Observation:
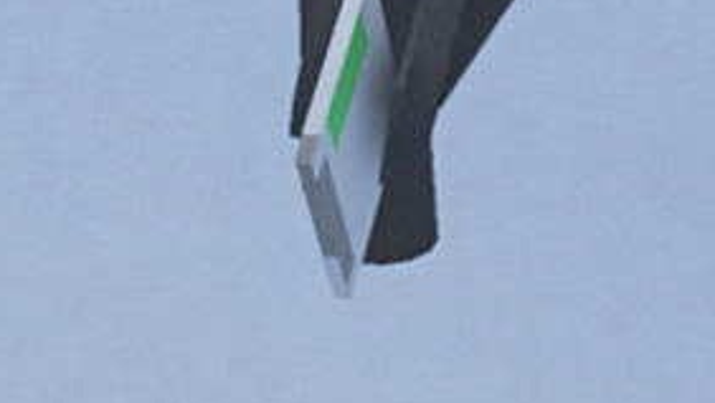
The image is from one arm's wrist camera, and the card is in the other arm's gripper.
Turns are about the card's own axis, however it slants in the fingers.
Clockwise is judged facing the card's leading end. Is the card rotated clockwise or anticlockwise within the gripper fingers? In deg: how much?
Anticlockwise, 17 degrees

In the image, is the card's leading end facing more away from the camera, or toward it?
Toward
